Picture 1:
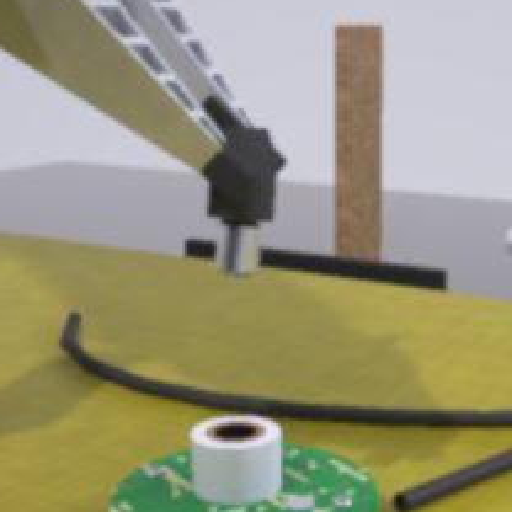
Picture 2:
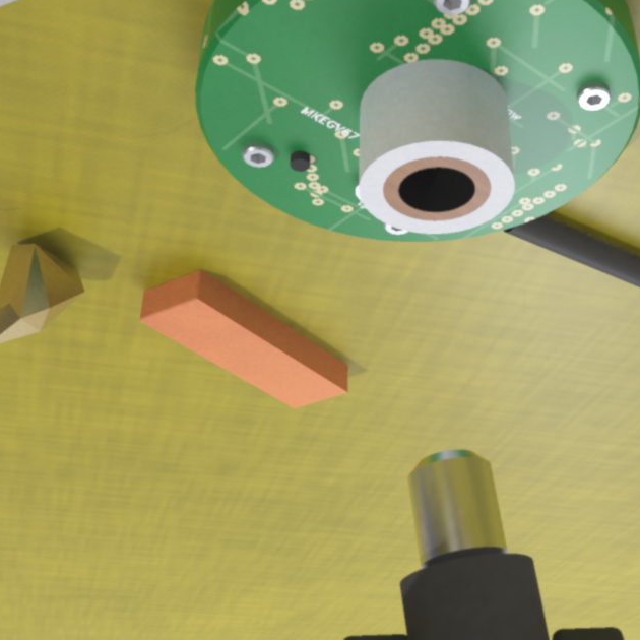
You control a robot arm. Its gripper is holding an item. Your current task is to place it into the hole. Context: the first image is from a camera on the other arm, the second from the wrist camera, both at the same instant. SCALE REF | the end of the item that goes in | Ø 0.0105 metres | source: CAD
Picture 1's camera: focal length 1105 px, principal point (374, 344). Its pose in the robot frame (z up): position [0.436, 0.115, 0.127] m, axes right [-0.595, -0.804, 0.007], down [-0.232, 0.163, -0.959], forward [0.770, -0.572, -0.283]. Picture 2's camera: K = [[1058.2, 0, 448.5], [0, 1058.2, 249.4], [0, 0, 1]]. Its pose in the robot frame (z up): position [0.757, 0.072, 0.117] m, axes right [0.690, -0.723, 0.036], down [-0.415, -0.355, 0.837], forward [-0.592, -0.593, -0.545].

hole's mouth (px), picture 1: (235, 431)
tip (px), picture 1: (236, 276)
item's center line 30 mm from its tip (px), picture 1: (244, 151)
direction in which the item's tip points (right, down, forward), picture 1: [-0.09, 0.98, 0.17]
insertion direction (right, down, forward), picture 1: [-0.01, 0.96, 0.28]
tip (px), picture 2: (447, 460)
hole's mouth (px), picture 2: (437, 190)
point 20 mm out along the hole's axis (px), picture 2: (441, 310)
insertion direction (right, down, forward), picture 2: [-0.04, -0.84, 0.55]
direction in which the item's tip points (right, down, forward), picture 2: [-0.17, -0.86, 0.49]
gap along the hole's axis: 41 mm
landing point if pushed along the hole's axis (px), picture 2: (437, 195)
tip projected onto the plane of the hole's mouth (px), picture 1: (240, 432)

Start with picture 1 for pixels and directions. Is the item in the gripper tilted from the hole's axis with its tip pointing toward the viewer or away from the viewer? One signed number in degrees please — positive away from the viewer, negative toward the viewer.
-6.2

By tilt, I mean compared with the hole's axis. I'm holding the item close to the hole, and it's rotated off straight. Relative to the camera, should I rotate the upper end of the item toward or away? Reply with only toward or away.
toward

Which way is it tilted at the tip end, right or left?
left

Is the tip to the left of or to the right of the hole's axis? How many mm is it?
right, 1 mm

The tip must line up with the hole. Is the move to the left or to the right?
left

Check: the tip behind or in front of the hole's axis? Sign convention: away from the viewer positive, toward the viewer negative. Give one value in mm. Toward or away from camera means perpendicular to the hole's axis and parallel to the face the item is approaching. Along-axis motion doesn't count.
0

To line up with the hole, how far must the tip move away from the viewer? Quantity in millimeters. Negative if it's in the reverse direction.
0
